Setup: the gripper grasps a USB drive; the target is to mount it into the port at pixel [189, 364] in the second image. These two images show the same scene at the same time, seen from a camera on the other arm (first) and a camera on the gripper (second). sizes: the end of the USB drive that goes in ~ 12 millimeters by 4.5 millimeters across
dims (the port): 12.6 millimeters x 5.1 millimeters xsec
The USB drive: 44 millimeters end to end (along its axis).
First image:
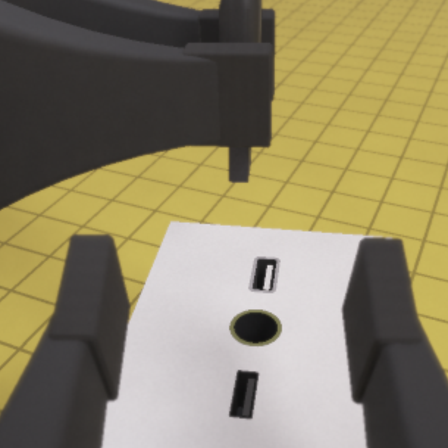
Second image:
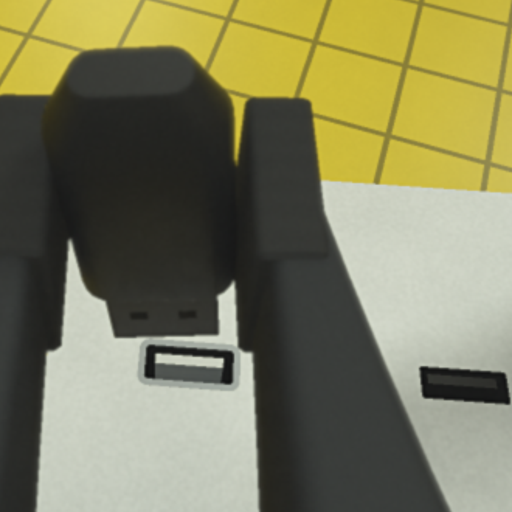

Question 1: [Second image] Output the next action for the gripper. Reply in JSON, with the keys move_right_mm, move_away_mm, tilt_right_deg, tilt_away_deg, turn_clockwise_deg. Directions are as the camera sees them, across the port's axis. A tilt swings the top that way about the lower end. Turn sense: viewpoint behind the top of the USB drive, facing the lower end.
{"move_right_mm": 3.3, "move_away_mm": 6.5, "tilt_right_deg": 5, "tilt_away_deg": 0, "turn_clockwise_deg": 4}
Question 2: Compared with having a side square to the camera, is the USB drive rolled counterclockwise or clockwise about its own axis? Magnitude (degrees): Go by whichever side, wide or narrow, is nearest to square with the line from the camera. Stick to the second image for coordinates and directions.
Clockwise, 8°
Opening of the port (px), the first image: x=264, y=274
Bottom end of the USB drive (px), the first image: x=240, y=171
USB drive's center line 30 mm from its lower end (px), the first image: x=241, y=39
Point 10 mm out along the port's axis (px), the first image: x=265, y=242
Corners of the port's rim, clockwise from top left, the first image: x=257, y=258, x=277, y=259, x=272, y=291, x=251, y=289
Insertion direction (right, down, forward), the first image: [0.01, 0.81, 0.58]
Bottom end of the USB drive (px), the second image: x=166, y=319
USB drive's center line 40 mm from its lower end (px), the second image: x=134, y=99
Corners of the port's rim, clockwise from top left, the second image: x=146, y=344, x=234, y=350, x=233, y=385, x=143, y=378
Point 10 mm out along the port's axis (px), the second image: x=192, y=334
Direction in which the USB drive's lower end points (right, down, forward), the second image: [0.07, 0.63, 0.77]
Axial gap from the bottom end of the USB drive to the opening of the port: 27.3 mm
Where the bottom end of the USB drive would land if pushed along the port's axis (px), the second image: x=162, y=407
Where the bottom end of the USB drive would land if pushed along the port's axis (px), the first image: x=241, y=264
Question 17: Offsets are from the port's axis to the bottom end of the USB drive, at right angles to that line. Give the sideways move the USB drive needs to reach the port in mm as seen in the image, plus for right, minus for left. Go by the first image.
+6.0 mm
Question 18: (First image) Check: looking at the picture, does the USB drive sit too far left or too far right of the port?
Too far left
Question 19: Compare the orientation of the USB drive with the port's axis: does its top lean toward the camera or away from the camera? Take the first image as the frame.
Away
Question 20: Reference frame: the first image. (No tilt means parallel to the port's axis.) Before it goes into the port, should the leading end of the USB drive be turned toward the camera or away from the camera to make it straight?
away
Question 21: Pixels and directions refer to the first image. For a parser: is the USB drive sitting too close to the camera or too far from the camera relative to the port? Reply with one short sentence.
It is too far from the camera.
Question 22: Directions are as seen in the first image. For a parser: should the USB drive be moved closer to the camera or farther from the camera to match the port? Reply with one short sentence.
It should be moved closer to the camera.
